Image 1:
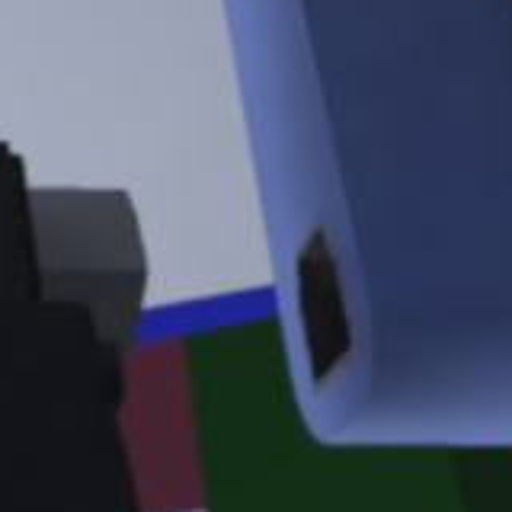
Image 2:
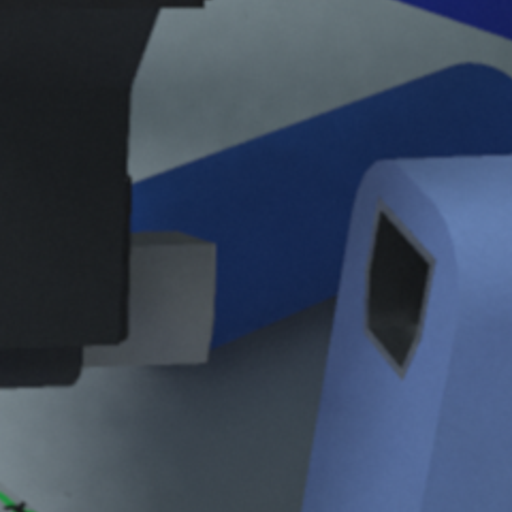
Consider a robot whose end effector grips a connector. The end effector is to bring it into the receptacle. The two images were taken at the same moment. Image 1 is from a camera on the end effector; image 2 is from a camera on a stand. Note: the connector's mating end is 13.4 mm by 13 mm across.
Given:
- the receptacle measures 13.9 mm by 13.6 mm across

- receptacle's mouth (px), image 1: [320, 302]
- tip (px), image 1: [131, 264]
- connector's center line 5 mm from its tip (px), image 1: [83, 264]
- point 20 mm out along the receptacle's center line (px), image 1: [131, 302]
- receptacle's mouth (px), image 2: [394, 292]
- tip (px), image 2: [195, 297]
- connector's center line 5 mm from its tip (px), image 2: [151, 298]
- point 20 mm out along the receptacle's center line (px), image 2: [219, 301]
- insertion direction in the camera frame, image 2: [0.98, -0.06, 0.19]
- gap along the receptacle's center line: 20.5 mm
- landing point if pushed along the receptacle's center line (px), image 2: [372, 288]
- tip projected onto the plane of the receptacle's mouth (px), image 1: [330, 264]
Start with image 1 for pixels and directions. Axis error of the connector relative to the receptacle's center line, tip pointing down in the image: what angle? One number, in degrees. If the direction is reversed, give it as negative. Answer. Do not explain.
0.6
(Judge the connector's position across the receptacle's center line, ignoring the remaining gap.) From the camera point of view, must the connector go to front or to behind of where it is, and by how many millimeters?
To behind, 4.3 mm
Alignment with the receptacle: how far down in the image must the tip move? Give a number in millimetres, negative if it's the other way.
3.9
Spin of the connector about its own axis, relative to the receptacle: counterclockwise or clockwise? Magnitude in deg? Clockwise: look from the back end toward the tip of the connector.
19.5 deg counterclockwise
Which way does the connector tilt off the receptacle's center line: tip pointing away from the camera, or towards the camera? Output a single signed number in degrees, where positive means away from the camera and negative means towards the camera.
1.5
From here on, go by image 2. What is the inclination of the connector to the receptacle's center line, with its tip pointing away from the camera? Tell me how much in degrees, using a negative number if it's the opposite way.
-1.4
